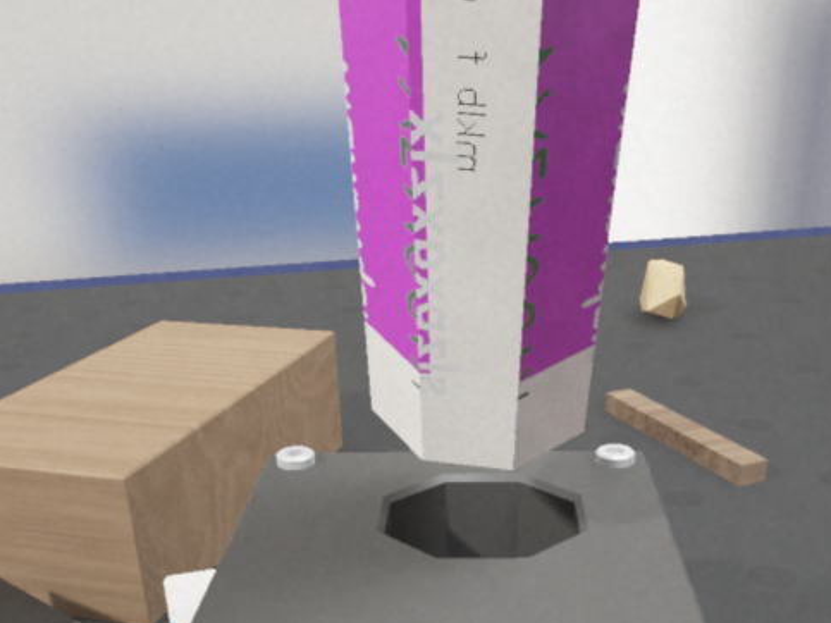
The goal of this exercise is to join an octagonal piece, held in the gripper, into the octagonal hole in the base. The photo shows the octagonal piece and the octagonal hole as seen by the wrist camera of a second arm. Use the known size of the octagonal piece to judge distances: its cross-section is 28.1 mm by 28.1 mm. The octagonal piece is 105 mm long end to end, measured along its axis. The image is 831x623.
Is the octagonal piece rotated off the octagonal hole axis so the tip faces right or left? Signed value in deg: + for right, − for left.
-1
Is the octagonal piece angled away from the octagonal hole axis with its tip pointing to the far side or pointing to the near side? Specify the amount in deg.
Far side, 24°
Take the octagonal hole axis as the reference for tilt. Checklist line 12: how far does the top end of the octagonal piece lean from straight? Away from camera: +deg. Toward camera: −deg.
-24°
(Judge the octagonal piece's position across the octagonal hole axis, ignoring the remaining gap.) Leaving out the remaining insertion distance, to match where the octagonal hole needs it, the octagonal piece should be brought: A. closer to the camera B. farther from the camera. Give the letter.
B
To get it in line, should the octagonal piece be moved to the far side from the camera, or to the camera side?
To the far side from the camera, 5.3 mm.
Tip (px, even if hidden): (483, 394)
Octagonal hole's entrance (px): (482, 512)
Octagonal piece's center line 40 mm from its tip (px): (490, 106)
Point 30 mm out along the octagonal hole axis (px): (481, 308)
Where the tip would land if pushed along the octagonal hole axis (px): (483, 527)
